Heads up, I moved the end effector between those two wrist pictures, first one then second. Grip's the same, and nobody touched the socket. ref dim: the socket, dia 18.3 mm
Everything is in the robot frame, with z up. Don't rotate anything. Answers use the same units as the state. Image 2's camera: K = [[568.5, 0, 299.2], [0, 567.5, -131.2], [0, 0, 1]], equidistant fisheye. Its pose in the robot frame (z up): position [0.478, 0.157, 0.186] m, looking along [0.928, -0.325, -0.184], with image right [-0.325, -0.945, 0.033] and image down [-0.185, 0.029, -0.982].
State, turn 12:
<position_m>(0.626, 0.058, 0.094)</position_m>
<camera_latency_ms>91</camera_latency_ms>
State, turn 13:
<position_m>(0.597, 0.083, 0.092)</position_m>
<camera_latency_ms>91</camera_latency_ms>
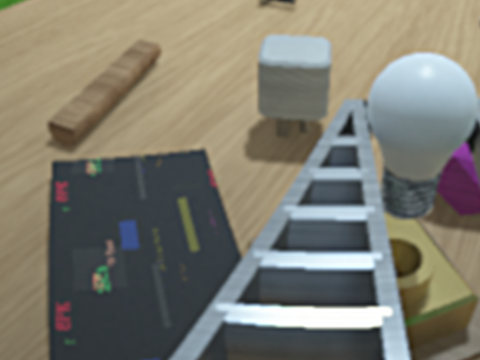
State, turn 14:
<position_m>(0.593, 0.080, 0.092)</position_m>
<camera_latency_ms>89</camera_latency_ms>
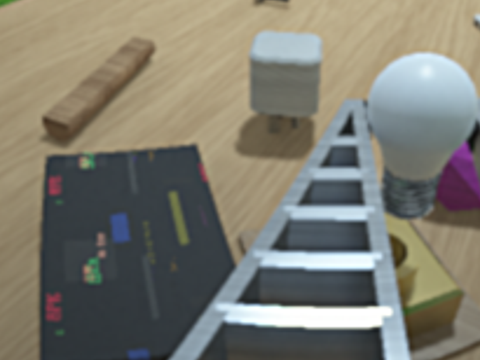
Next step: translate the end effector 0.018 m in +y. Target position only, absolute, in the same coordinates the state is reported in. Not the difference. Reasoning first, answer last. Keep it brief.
Now at (0.593, 0.080, 0.092)
Move by (0.000, 0.018, 0.000)
x: 0.593 + 0.000 = 0.593
y: 0.080 + 0.018 = 0.098
z: 0.092 + 0.000 = 0.092
=> (0.593, 0.098, 0.092)
